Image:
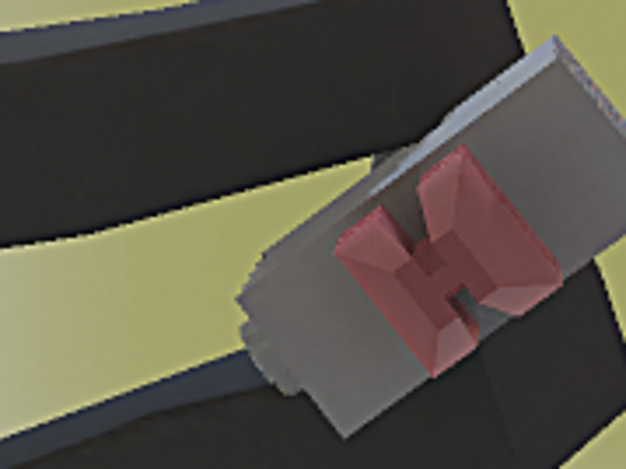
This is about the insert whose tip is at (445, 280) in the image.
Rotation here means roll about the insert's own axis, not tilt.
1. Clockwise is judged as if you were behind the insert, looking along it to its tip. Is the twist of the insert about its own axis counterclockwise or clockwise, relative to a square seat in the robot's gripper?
Clockwise
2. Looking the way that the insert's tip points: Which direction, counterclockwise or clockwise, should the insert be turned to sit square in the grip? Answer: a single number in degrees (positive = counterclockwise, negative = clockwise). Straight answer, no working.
+19
